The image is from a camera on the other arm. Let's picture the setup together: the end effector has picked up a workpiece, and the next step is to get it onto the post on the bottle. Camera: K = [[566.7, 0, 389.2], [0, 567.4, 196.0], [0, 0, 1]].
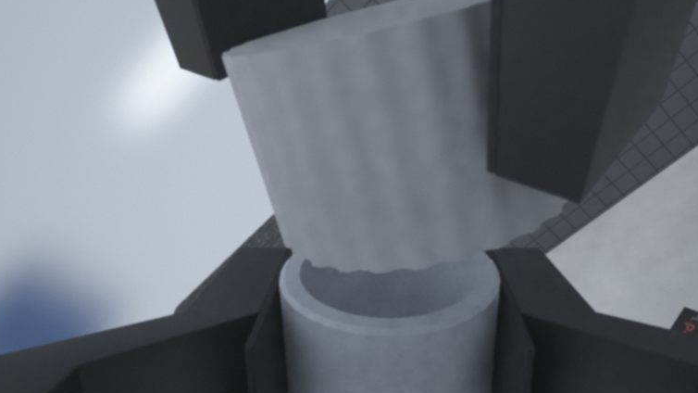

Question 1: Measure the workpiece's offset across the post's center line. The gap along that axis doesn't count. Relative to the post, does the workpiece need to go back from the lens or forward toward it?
Back from the lens, 3 mm.

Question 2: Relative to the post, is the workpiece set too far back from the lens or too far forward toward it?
Too far forward toward the lens, 3 mm.

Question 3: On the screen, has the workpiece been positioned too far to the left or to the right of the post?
It has been positioned too far to the right.

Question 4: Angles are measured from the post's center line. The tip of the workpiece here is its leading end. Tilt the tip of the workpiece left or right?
Left
